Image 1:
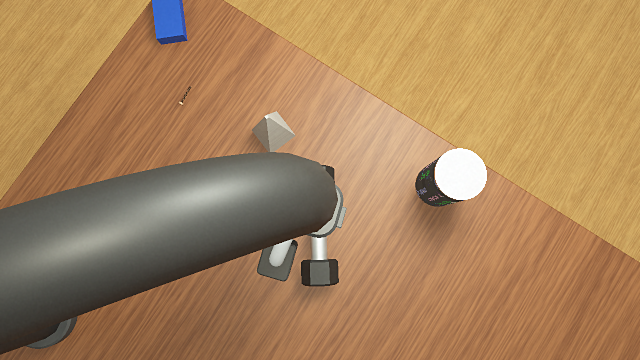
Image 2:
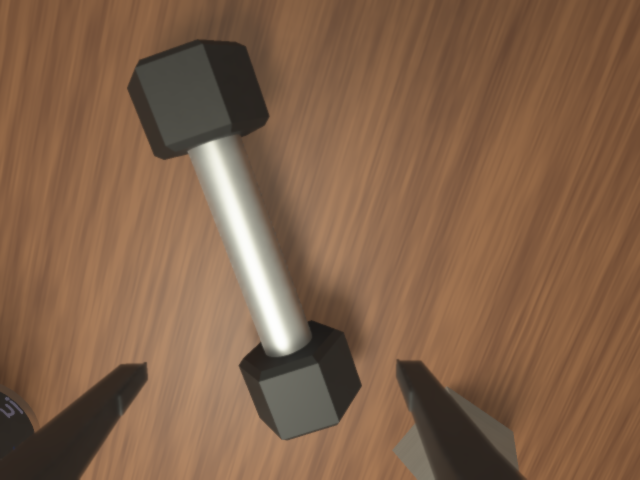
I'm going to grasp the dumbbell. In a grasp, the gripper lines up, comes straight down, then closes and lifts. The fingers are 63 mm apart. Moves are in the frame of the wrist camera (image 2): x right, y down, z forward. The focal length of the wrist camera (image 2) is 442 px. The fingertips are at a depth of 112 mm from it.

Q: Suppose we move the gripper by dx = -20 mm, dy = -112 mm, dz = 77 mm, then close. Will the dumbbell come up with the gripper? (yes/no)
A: no

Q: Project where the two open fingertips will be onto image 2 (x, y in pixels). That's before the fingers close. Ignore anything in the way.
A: (171, 56) and (318, 56)

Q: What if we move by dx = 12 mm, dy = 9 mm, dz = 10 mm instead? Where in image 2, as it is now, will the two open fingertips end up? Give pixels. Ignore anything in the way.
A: (203, 391) and (431, 388)

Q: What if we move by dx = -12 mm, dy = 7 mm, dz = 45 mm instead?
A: (163, 353) and (340, 351)

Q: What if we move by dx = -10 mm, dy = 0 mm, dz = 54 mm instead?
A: (176, 328) and (344, 326)

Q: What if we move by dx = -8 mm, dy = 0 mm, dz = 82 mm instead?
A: (202, 315) and (345, 313)

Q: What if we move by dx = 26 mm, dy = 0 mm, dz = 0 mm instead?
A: (249, 370) and (497, 367)

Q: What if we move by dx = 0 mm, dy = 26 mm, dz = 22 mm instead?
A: (175, 434) and (383, 431)
